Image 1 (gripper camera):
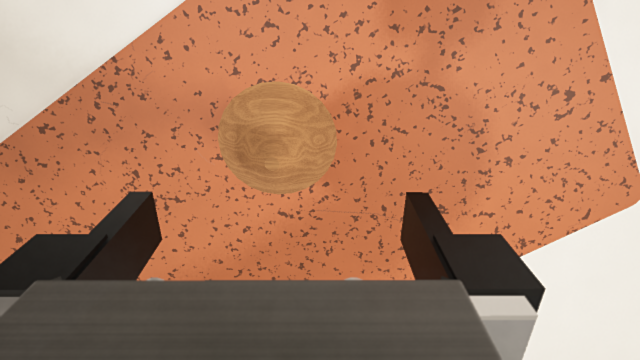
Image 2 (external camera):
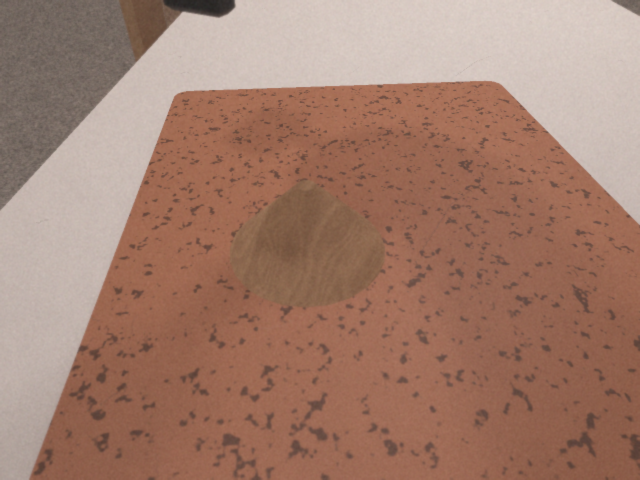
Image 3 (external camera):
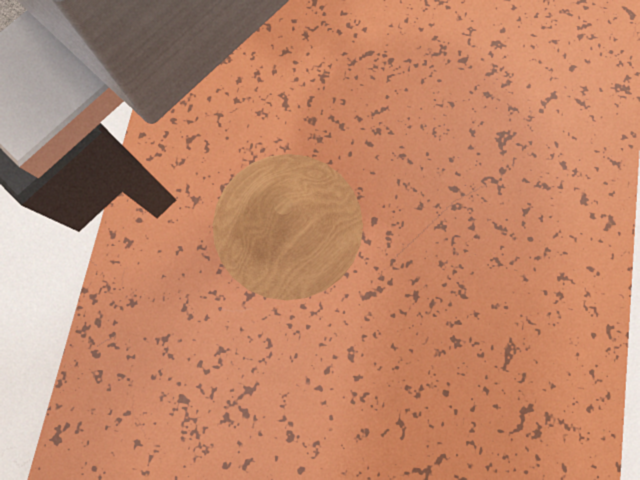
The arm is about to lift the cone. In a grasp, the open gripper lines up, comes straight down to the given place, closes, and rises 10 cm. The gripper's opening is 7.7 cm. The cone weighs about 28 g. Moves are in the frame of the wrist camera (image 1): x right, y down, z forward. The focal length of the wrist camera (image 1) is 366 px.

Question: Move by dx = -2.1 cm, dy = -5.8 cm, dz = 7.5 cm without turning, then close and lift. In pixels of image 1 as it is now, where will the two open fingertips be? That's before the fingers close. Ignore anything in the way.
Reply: (181, 89) and (329, 90)

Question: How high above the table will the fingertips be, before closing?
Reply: 0.9 cm

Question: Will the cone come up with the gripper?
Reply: No

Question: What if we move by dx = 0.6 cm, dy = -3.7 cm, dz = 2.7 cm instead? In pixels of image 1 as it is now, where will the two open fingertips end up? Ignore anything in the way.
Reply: (206, 113) and (402, 114)

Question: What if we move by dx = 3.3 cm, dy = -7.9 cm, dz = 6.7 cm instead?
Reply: (285, 43) and (438, 44)

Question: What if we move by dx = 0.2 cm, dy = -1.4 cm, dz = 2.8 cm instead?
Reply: (196, 171) and (391, 172)

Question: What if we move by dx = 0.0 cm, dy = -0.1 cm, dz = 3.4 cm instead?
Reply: (195, 202) and (383, 203)
